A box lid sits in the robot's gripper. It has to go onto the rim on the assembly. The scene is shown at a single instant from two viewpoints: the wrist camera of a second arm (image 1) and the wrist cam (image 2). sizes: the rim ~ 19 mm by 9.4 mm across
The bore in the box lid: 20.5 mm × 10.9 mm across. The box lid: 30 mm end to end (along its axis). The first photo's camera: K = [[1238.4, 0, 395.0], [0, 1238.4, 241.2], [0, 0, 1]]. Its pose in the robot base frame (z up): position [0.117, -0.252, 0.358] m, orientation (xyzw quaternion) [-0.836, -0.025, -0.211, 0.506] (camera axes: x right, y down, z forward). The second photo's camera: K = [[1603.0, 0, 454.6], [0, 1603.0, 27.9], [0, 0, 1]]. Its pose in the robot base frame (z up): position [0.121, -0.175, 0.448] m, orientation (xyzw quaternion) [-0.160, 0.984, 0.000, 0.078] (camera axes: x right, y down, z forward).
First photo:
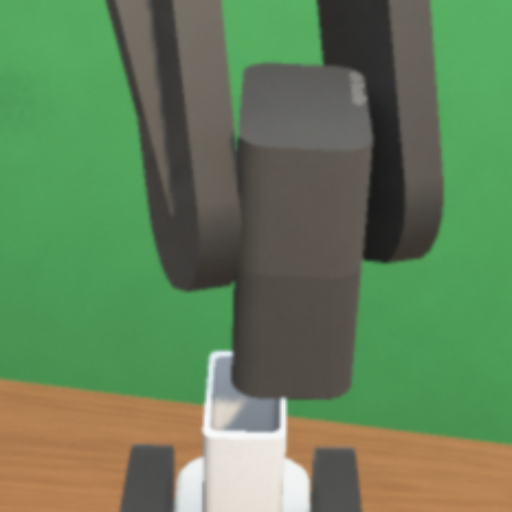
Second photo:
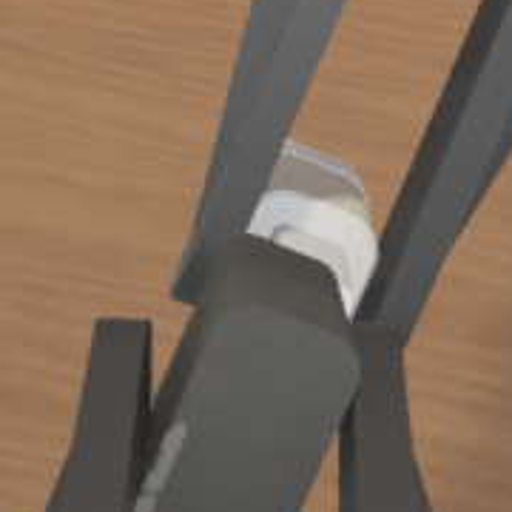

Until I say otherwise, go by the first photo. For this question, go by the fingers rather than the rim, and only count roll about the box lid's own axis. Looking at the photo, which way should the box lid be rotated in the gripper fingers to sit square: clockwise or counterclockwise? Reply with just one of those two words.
counterclockwise
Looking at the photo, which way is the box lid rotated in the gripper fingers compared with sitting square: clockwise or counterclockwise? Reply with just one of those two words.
clockwise
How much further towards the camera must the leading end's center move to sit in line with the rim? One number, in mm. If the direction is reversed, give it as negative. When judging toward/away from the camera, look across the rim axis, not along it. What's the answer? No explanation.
-1.5
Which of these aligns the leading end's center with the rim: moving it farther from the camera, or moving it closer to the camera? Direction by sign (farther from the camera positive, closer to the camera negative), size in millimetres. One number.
1.5
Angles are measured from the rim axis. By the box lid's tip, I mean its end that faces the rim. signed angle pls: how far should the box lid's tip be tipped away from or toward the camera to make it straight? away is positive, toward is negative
-3°
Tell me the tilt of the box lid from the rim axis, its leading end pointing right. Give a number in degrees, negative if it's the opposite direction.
0
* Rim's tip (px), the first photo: [246, 392]
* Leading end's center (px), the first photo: [291, 342]
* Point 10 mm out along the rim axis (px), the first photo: [248, 319]
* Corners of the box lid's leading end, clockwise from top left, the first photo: [237, 289], [344, 293], [352, 402], [229, 399]
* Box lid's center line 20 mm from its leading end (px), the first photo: [299, 189]
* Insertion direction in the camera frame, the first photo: [-0.08, 0.90, 0.43]
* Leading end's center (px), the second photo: [245, 348]
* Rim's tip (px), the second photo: [283, 354]
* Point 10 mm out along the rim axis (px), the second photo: [284, 385]
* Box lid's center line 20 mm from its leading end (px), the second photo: [246, 407]
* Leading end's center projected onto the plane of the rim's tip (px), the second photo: [246, 324]
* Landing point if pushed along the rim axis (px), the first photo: [288, 400]
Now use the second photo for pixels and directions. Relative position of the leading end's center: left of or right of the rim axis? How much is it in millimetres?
4.0 mm left
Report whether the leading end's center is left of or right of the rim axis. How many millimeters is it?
4.0 mm left
